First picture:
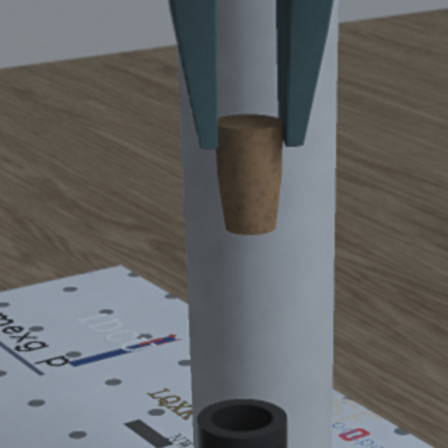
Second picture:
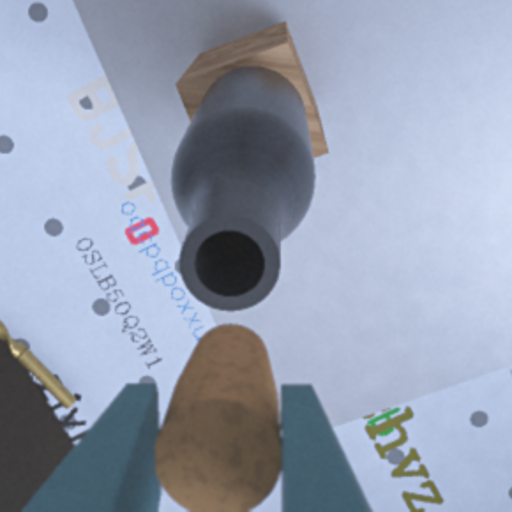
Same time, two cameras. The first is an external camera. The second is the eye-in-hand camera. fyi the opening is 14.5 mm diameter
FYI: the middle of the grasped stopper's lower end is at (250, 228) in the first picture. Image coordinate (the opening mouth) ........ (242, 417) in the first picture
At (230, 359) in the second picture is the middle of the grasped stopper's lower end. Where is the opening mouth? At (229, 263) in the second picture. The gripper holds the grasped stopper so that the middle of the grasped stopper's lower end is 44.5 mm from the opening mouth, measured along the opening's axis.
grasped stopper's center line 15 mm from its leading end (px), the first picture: (249, 161)
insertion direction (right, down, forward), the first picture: [-0.02, 0.89, 0.45]
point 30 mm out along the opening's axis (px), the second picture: (218, 336)
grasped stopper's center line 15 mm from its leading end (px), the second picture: (223, 417)
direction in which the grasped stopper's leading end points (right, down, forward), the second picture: [0.02, -0.13, 0.99]
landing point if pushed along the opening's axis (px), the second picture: (244, 244)
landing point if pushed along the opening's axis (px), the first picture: (253, 409)

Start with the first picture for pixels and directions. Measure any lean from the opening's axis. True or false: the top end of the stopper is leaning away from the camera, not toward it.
True

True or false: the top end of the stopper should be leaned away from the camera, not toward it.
False

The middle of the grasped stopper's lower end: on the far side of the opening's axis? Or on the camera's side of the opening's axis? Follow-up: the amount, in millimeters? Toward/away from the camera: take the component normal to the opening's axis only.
4.5 mm to the far side

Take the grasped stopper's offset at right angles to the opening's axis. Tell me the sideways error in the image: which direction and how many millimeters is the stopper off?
Right, 2.6 mm

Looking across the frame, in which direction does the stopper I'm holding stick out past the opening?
To the right.

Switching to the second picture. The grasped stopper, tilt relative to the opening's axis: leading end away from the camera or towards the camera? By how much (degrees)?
3° away

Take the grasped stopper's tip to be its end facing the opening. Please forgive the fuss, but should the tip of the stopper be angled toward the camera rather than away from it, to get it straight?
Yes
